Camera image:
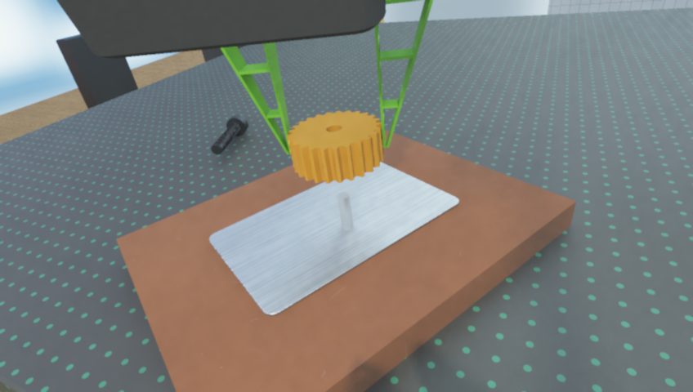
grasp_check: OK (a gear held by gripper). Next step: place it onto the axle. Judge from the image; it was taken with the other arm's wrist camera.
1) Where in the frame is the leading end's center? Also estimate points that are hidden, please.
(338,159)
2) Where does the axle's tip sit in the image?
(343,195)
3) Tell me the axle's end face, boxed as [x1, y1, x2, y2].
[336, 191, 349, 198]
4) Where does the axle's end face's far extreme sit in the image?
(342,191)
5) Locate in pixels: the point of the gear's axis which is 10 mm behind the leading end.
(336,144)
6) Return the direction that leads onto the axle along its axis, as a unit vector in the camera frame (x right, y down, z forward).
[0.12, 0.84, 0.53]
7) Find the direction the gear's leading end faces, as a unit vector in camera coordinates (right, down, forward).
[0.13, 0.83, 0.54]
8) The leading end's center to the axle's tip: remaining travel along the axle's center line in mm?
22.9 mm
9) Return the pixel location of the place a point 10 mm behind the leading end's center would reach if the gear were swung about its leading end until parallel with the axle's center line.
(336,144)
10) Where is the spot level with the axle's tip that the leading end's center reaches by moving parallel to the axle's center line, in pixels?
(343,192)
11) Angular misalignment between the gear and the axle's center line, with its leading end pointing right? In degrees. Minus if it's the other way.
1
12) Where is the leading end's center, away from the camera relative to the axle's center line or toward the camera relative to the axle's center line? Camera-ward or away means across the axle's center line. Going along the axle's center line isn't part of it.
away
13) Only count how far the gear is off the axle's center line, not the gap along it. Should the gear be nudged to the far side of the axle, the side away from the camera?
No
